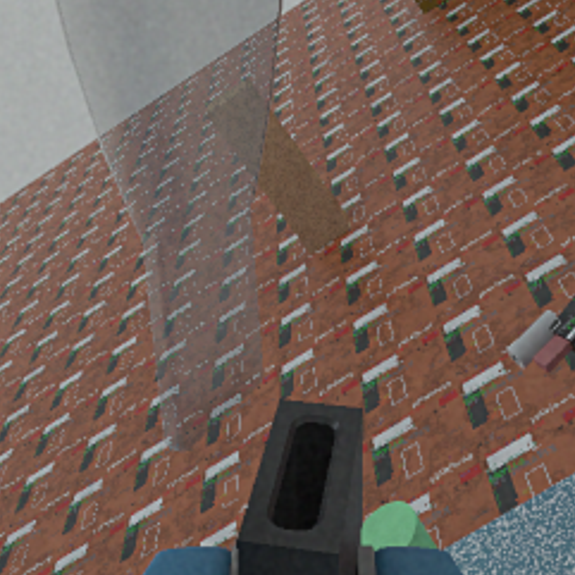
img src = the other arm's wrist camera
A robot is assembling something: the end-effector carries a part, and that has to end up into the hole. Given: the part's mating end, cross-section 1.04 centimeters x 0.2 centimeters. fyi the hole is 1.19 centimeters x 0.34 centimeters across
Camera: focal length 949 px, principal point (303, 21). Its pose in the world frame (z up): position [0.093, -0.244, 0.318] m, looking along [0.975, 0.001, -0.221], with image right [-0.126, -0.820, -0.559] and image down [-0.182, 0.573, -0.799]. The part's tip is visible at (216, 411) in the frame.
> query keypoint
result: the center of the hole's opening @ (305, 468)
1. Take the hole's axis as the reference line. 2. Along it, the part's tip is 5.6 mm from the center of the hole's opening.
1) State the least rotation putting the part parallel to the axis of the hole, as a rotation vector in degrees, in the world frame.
[3, -1, 0]
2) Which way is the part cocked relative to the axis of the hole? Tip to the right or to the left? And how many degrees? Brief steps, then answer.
Tip at (216, 411)
30 mm back along its center line: (182, 38)
If it were straight, that would be at (203, 39)
The difference has a component of 22.0 px to the left
At about 14.54 px/mm, that's 22.0 / 14.54 = 1.5 mm
Its tail end leans asin(1.5 / 30) = 3° that way, so its tip points to the right
Final answer: right, 3°
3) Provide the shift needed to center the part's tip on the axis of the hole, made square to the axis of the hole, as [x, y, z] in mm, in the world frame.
[-0.5, -5.7, -3.8]
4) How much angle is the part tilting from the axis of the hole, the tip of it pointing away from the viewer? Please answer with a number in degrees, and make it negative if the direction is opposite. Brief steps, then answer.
If it were straight, the part would be seen about 52° from end-on
It's seen about 54° from end-on
Its tail end leans 54 - 52 = 2° away from the viewer, so its tip points toward the viewer
Final answer: -2
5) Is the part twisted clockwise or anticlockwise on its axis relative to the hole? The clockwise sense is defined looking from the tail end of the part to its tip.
clockwise
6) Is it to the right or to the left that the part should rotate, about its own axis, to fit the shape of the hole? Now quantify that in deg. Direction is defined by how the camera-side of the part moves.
right, 24°
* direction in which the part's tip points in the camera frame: [0.06, 0.97, 0.25]
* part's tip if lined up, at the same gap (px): (305, 408)
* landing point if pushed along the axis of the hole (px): (218, 471)
